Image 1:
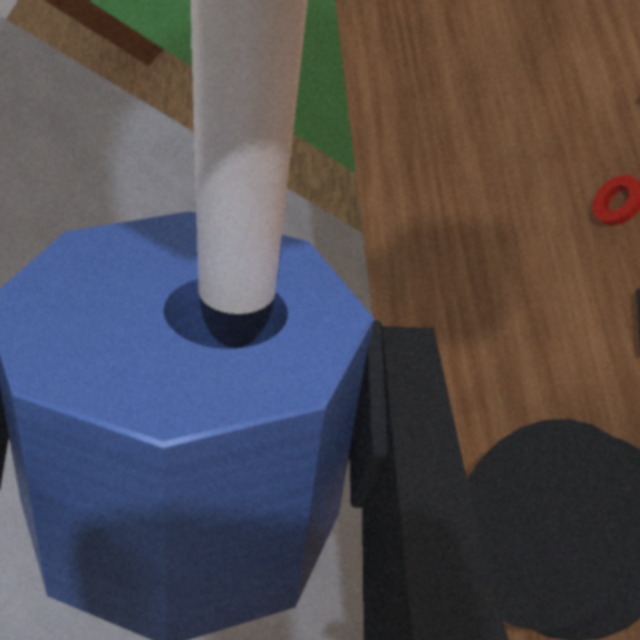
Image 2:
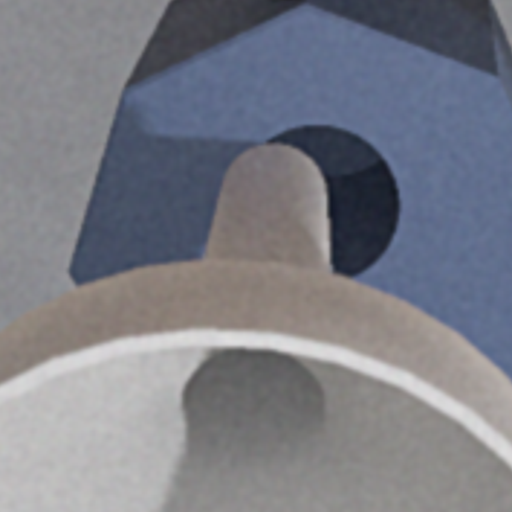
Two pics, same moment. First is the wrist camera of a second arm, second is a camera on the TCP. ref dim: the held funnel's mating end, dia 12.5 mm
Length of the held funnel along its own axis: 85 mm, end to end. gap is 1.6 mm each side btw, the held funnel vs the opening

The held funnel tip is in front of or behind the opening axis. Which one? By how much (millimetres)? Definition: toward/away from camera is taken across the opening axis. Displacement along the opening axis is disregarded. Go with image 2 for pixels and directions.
in front, 0.3 mm
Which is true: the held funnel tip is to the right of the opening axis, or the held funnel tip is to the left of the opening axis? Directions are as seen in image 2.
left
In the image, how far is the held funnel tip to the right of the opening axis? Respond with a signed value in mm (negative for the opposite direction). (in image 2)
-4.4
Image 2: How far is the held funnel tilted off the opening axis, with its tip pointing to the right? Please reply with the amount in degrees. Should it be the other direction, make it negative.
-2
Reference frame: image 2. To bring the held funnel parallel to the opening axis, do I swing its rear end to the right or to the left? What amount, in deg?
left, 2°
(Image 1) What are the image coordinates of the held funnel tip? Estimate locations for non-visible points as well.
[236, 289]
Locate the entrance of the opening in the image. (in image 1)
[225, 310]
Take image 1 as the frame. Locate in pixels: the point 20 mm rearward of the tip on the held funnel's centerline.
[242, 146]
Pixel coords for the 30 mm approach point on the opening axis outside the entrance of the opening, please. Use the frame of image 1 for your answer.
[235, 72]
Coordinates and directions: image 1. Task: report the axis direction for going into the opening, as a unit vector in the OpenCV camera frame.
[-0.02, 0.74, 0.67]
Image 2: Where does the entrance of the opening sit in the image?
[318, 206]
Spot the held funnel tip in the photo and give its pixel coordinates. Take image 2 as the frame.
[273, 195]
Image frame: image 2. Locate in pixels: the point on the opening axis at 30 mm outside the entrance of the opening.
[299, 324]
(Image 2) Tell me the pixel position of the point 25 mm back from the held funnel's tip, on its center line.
[264, 291]
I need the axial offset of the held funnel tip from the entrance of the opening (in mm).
0.4 mm
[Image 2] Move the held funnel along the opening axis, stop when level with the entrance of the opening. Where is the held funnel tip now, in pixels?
[274, 194]
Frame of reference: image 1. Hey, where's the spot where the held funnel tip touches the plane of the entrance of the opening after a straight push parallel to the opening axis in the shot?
[236, 292]
